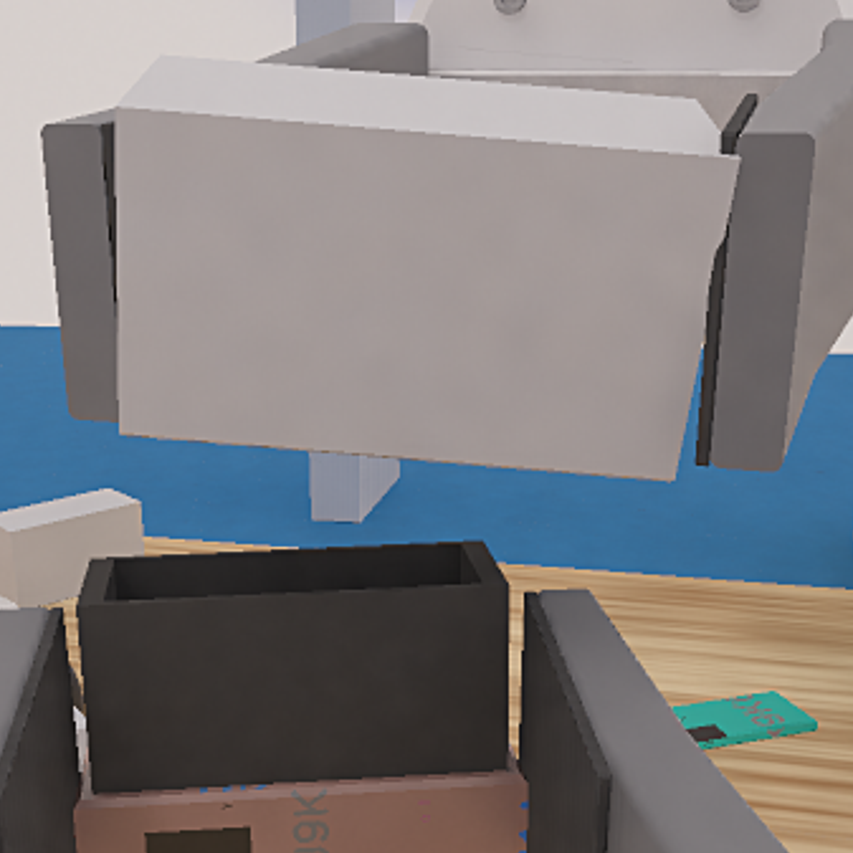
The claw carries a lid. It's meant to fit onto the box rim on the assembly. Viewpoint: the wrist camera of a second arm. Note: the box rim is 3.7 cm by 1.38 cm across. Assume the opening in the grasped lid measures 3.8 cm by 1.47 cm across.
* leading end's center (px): (398, 410)
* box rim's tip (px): (291, 571)
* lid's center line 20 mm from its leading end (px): (421, 162)
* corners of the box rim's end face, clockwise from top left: (90, 558), (483, 540), (510, 585), (75, 606)
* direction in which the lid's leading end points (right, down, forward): [-0.07, 0.86, 0.50]
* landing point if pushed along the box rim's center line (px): (400, 596)
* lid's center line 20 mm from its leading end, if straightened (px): (395, 154)

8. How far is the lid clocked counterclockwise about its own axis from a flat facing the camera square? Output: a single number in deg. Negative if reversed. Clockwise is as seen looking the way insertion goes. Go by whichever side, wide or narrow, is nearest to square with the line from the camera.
1

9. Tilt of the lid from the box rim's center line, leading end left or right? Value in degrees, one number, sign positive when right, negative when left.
-5

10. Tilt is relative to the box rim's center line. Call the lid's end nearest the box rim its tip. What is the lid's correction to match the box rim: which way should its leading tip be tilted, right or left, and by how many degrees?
Right, 5 degrees

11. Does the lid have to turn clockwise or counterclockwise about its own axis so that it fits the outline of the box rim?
counterclockwise

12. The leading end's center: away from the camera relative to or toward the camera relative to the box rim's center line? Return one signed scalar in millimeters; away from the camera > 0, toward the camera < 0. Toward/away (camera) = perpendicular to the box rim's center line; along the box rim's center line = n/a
-8

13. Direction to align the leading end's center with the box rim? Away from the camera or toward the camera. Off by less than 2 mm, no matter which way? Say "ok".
away

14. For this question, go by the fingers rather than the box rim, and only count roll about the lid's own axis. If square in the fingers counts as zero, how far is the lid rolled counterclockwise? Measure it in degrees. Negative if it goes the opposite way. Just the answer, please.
14

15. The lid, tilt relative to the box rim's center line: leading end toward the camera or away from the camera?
away

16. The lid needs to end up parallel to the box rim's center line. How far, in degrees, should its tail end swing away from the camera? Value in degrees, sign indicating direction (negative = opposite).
12
